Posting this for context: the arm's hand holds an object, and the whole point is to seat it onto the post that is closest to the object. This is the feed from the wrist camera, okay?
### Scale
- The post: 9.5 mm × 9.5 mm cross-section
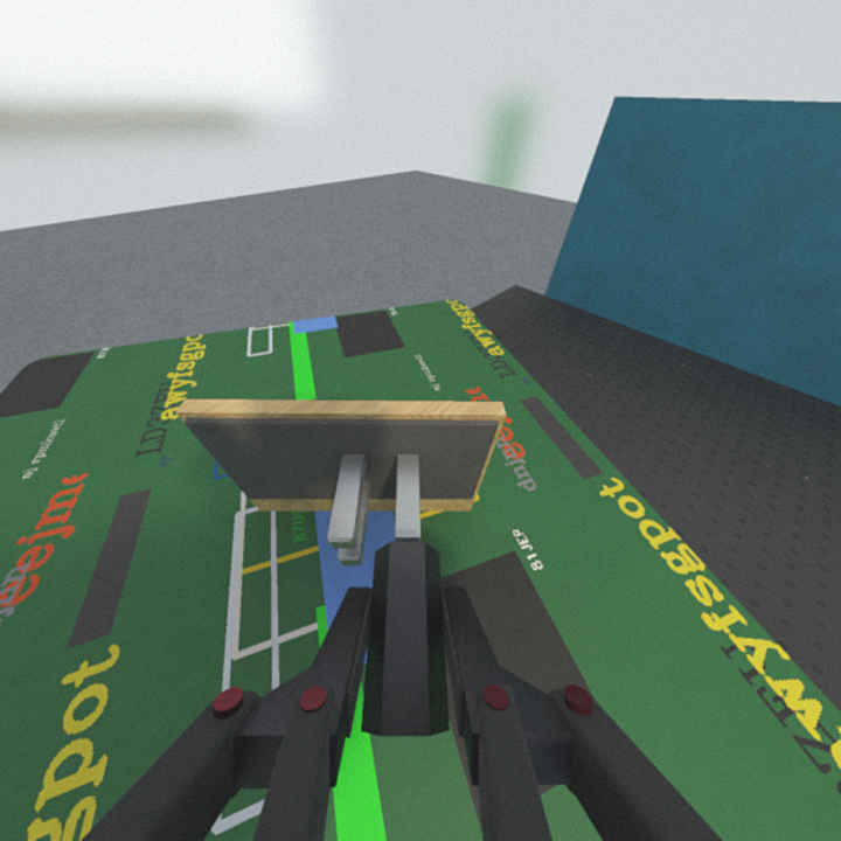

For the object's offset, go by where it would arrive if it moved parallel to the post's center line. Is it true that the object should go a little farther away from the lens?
Yes

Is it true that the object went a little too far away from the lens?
No
